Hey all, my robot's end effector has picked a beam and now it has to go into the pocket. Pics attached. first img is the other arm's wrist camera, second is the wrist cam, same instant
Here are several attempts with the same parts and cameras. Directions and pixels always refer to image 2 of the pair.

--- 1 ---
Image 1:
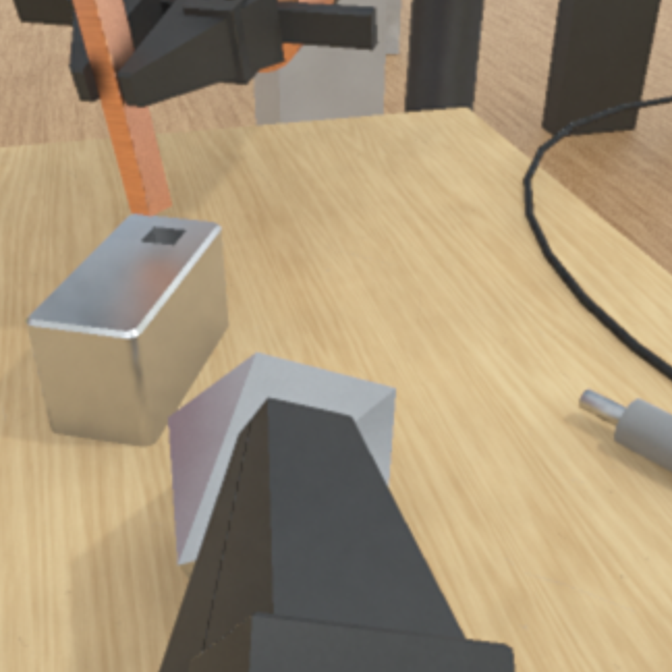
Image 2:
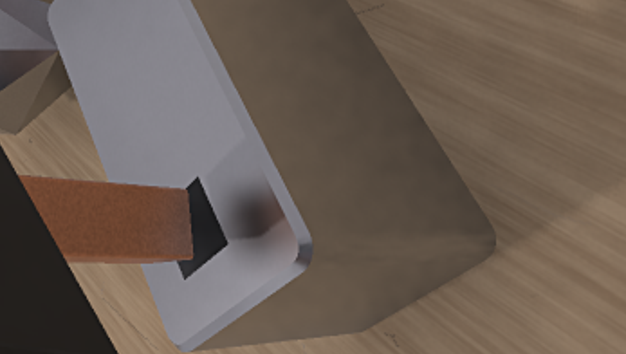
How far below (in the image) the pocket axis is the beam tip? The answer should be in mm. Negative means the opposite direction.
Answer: 0

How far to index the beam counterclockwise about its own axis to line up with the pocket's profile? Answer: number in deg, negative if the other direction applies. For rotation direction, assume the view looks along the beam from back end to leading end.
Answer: +23

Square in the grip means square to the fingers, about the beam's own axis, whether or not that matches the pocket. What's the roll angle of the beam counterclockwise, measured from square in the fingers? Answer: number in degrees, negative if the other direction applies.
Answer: -15

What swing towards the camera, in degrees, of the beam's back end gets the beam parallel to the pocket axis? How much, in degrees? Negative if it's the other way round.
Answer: -7

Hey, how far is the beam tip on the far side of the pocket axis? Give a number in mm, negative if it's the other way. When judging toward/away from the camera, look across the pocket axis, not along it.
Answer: -4
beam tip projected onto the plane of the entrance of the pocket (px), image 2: (209, 225)

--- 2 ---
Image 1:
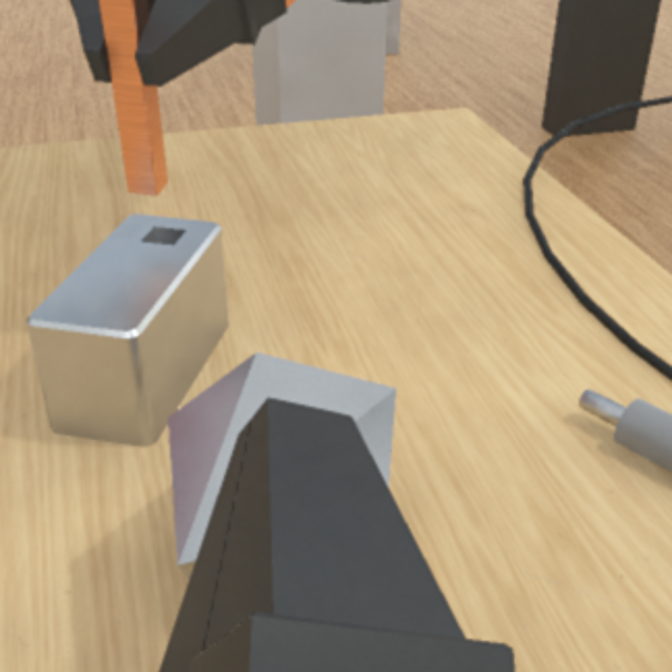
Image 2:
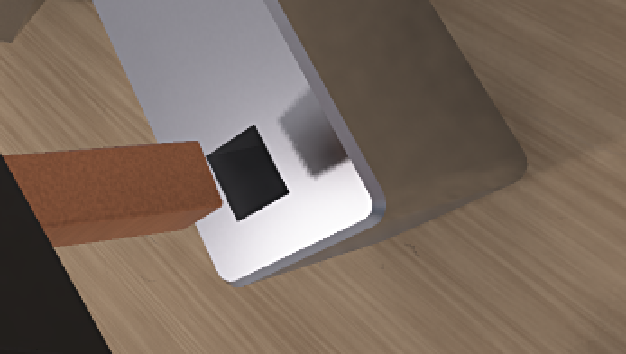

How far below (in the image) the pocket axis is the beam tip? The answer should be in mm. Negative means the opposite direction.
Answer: 0

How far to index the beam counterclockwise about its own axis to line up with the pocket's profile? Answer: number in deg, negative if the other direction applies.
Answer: 0

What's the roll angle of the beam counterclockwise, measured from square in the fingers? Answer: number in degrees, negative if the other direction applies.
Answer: 0

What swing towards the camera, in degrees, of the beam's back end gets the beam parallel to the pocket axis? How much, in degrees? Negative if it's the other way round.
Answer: +4

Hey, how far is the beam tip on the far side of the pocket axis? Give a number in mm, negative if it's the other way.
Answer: -4
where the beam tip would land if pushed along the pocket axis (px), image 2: (264, 169)

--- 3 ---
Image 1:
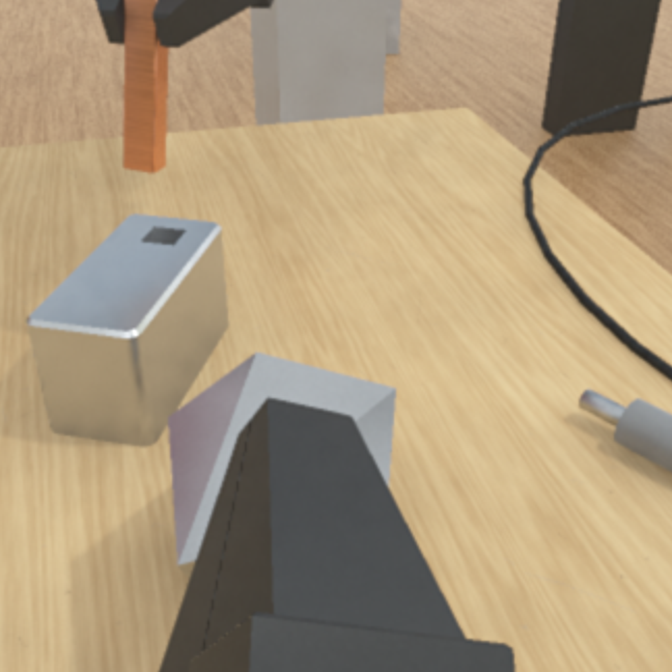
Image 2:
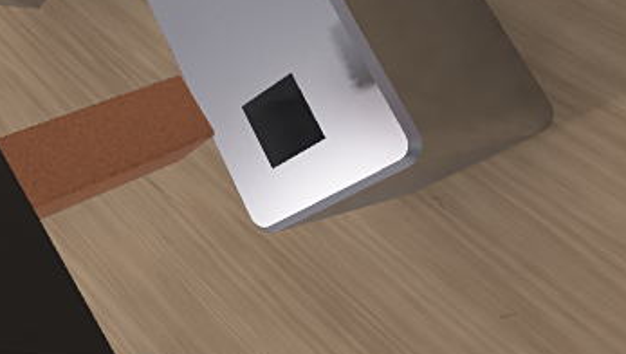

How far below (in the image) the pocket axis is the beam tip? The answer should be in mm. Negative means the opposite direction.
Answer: -3

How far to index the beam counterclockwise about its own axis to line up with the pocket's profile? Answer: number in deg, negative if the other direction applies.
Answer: -1

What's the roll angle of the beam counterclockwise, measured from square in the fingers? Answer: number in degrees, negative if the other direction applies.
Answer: 0

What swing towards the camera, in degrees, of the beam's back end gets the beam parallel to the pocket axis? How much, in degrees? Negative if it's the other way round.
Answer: +2

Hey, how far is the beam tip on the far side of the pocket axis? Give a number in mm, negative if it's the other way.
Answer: -1
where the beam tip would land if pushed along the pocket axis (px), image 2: (285, 101)

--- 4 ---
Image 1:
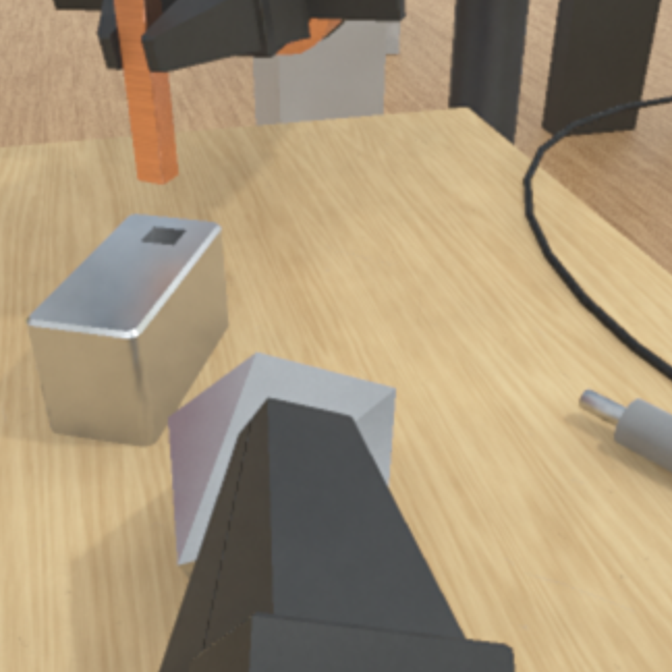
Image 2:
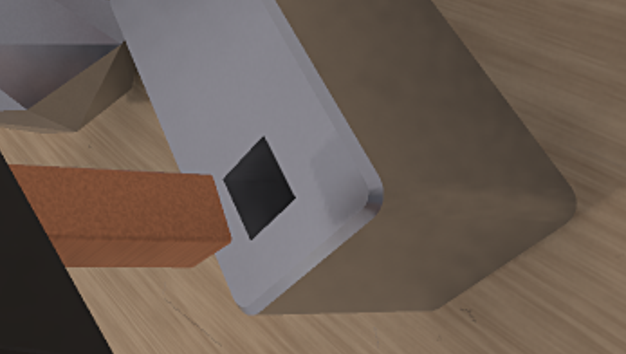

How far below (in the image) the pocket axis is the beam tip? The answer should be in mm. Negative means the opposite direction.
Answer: +5

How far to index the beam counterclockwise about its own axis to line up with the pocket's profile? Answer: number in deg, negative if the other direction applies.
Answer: +9

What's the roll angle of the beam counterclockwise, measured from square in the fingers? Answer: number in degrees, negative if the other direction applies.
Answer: +2

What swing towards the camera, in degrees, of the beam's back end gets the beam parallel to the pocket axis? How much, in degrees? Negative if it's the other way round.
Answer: 0

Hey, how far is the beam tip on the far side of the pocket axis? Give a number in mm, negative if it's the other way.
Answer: -8
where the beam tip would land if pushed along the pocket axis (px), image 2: (294, 223)
